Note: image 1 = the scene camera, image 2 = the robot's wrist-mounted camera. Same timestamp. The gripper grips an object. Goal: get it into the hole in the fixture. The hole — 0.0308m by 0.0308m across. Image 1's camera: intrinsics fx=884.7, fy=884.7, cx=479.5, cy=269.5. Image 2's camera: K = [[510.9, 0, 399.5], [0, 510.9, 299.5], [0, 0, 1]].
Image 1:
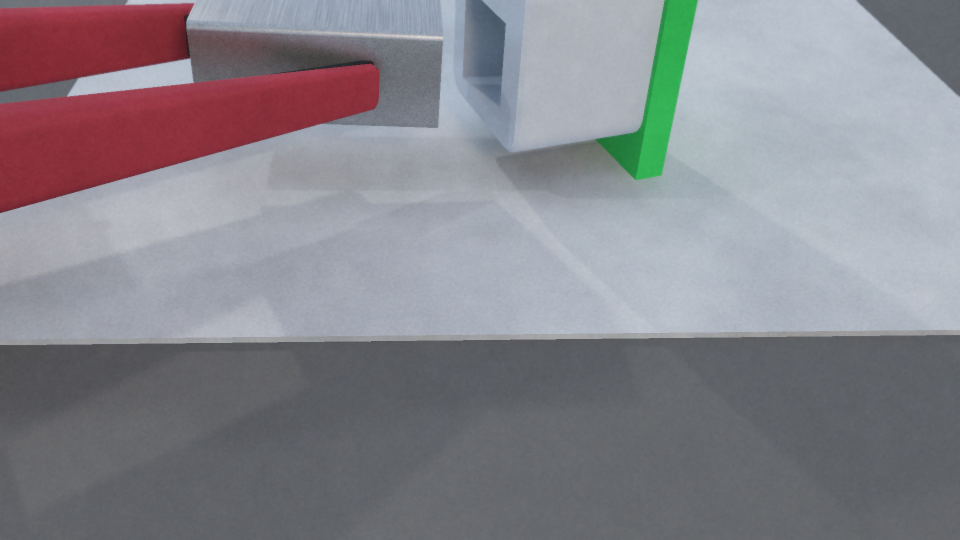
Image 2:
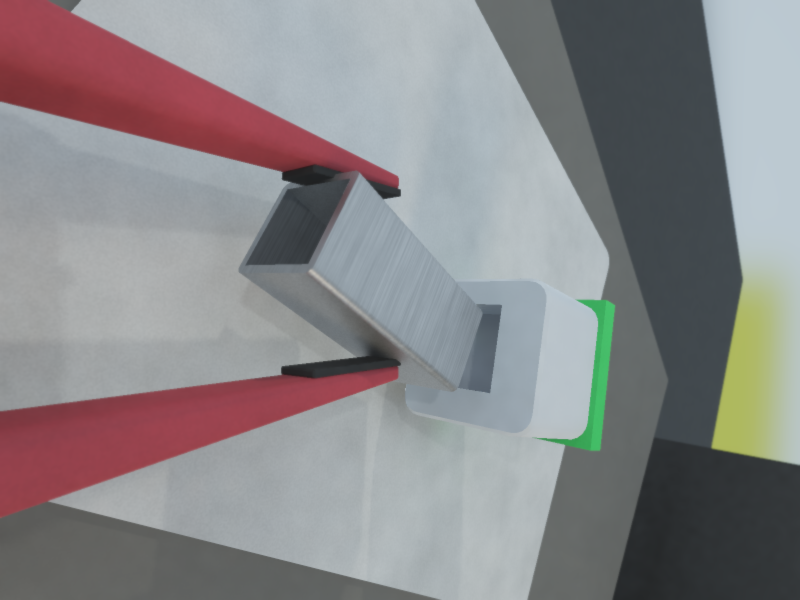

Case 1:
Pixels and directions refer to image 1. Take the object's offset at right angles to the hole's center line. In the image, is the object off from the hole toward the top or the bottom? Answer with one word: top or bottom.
bottom
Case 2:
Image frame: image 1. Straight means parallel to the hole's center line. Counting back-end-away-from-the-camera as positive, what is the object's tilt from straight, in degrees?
16 degrees
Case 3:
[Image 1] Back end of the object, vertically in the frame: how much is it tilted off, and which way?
9°, up
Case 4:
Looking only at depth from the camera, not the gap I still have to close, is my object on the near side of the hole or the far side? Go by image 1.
It's on the near side.
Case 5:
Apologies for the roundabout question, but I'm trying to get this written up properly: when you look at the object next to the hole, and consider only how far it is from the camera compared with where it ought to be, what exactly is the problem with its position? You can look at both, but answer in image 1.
It's too close to the camera
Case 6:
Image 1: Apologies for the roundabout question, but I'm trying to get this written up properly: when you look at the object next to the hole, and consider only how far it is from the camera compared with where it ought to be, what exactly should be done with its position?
Move it farther from the camera
